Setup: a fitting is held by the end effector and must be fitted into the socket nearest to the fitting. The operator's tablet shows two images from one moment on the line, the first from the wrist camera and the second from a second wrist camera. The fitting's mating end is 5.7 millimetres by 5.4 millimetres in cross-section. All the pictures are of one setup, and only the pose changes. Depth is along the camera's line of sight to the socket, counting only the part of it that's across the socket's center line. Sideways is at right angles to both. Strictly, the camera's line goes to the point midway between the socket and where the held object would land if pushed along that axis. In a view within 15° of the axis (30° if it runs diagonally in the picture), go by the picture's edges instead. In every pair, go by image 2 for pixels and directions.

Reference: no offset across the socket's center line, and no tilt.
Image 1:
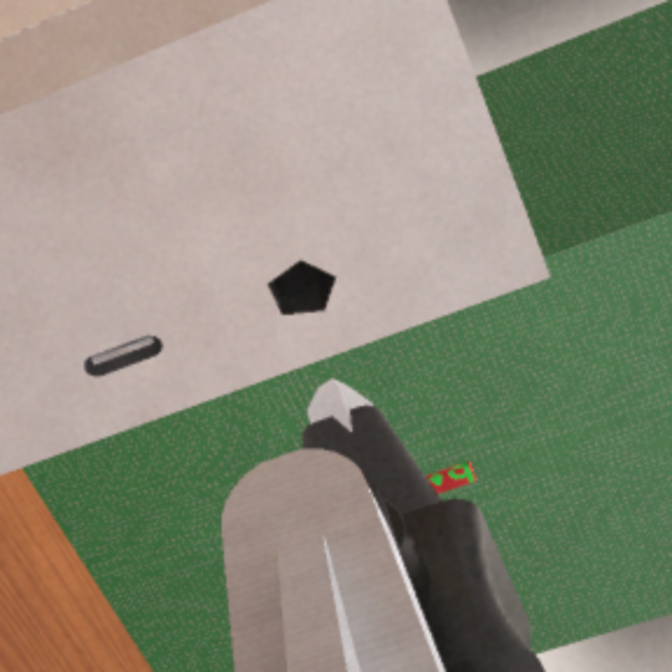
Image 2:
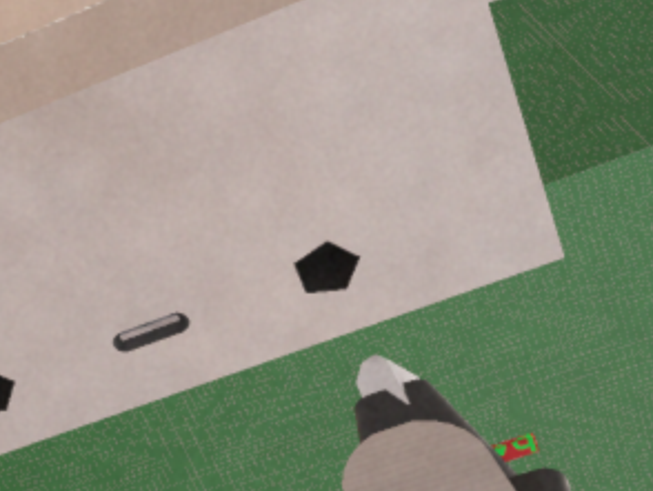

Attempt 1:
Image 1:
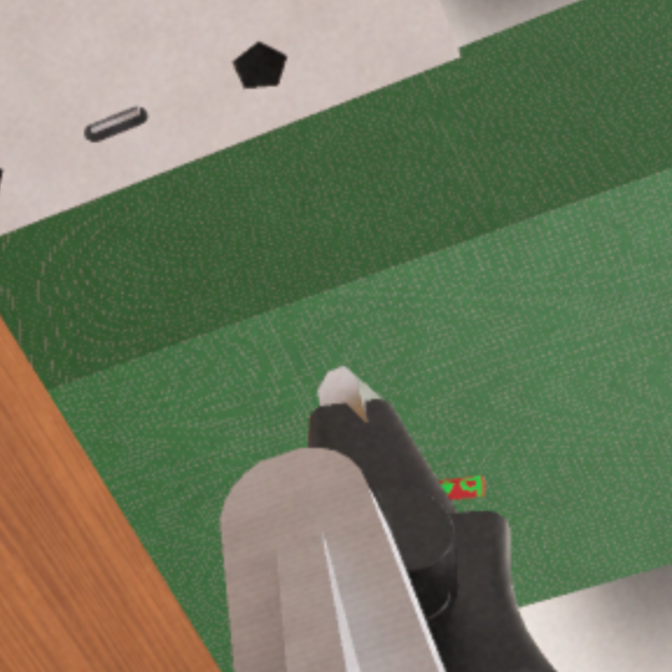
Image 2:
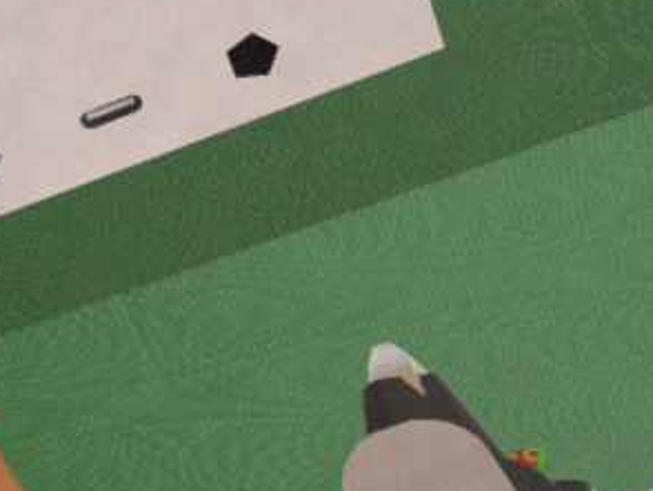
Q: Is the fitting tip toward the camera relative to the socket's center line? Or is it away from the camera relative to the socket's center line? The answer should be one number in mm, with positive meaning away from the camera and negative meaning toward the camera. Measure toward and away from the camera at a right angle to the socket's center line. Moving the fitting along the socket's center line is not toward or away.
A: 2
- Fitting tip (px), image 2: (384, 352)
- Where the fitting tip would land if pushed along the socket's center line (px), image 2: (250, 73)

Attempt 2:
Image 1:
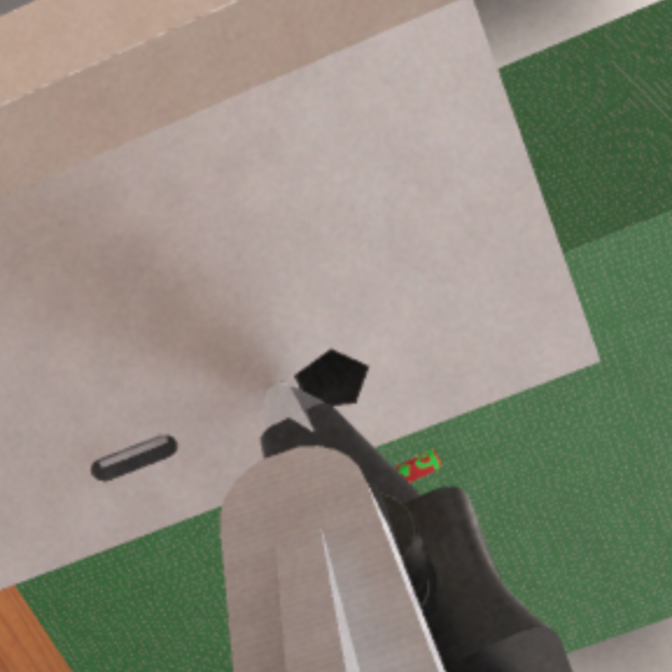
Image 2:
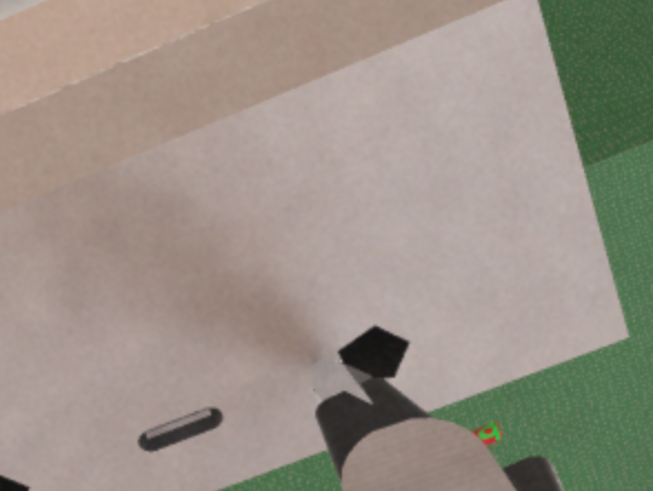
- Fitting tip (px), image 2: (324, 366)
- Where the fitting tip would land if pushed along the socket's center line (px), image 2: (321, 361)

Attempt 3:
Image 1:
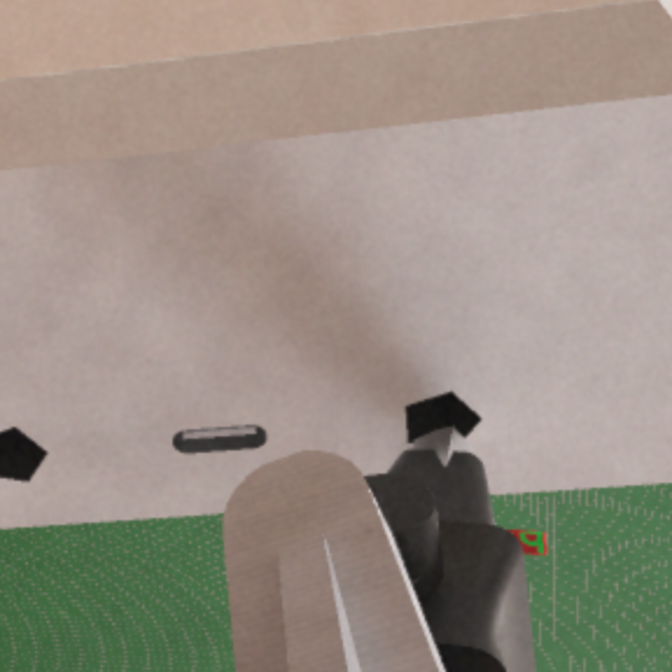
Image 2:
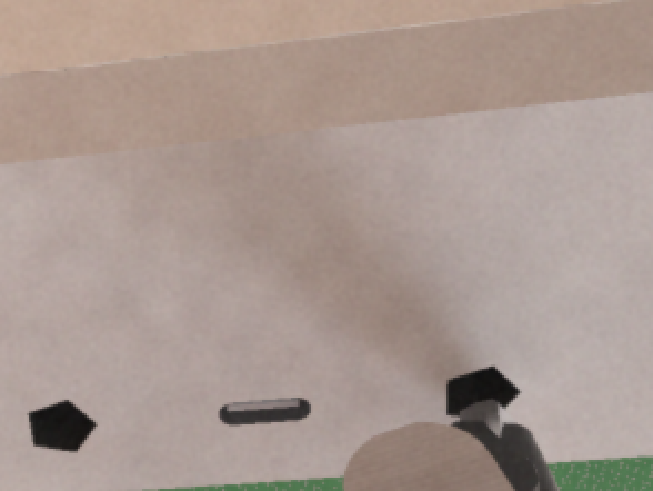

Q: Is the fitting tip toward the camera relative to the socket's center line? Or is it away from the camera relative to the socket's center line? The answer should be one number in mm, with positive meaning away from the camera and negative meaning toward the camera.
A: 2
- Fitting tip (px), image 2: (489, 410)
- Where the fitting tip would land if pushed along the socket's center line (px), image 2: (487, 406)

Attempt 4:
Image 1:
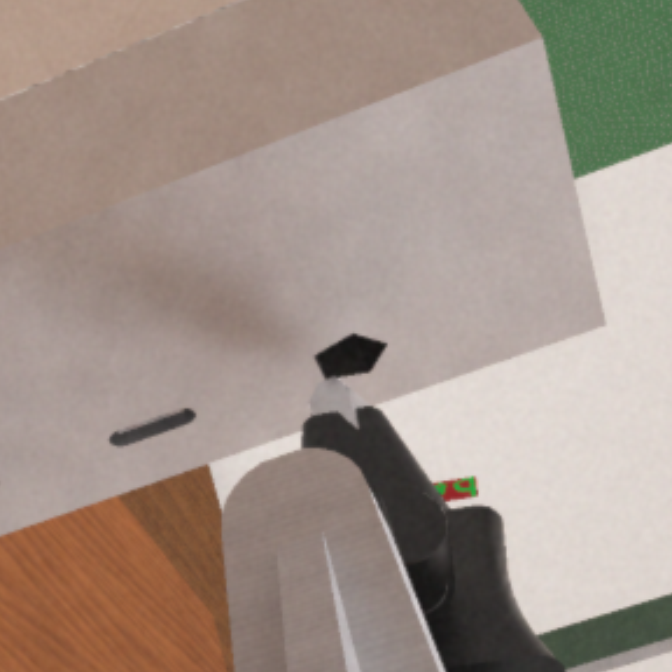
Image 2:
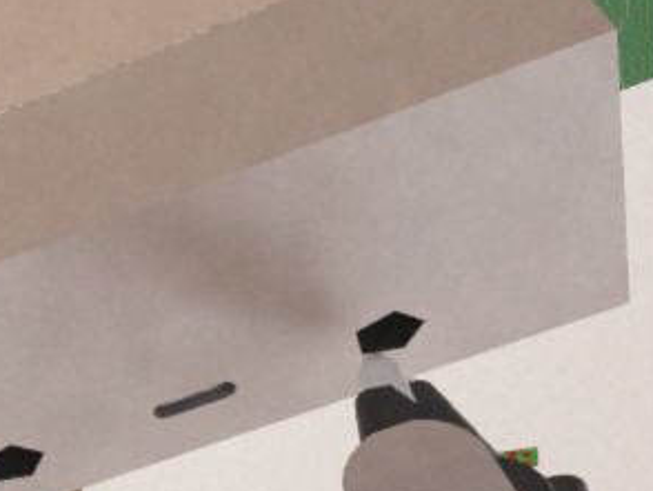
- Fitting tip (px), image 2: (374, 362)
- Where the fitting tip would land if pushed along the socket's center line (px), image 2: (361, 337)

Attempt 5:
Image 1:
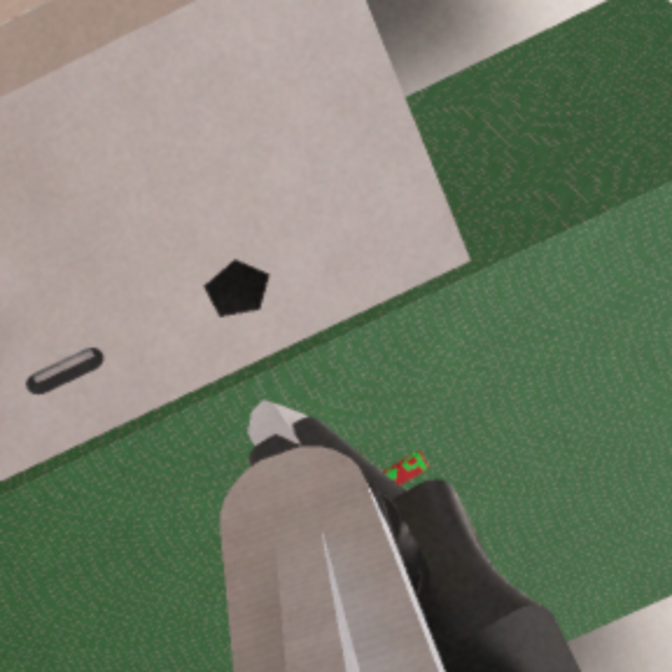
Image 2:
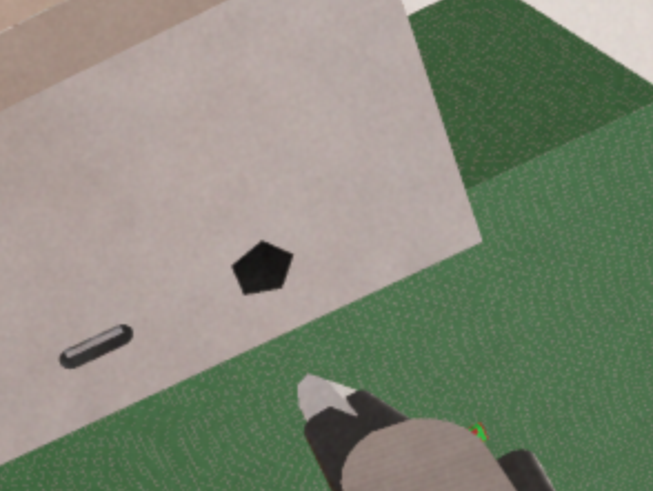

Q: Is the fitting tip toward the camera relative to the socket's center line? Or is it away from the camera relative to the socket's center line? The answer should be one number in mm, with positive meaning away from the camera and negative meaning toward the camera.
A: 1
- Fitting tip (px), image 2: (309, 385)
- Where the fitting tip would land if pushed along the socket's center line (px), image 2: (243, 288)
